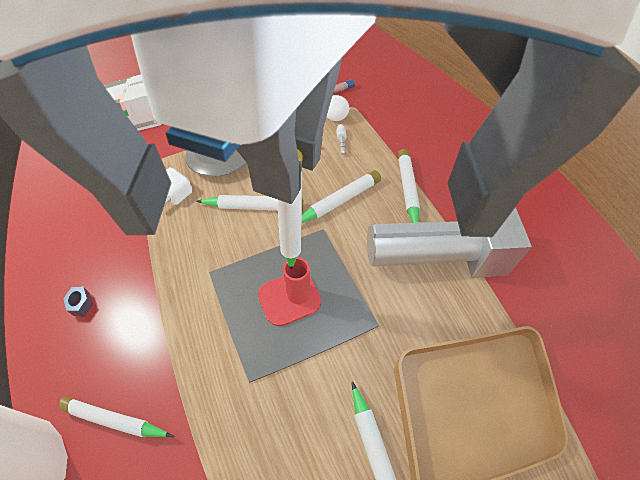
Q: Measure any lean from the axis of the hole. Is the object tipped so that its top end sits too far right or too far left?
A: right
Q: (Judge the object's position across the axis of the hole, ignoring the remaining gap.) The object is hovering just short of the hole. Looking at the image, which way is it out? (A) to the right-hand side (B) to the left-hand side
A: B
